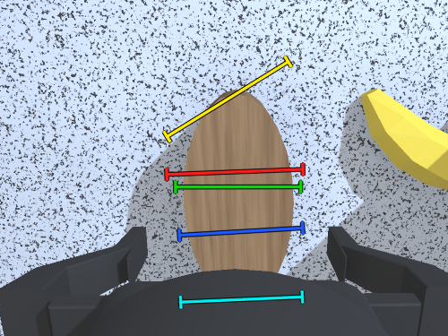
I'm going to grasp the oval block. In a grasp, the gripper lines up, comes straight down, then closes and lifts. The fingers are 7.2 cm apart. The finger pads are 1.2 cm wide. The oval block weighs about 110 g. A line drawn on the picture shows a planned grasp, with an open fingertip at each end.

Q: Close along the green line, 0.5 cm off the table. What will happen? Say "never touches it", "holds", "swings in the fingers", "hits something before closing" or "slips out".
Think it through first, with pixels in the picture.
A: Open fingertips: [175, 187] and [300, 186]
Way in: clear.
The fingers overlap it by 3.3 cm from their tips.
Width at the pads: 5.3 cm
Once gripped, the pads press on it head-on.
Weight: about 110 g
Center of mass: [238, 193], 0.1 cm horizontally from the middle of where it's gripped
The pads can hold that.
Answer: holds
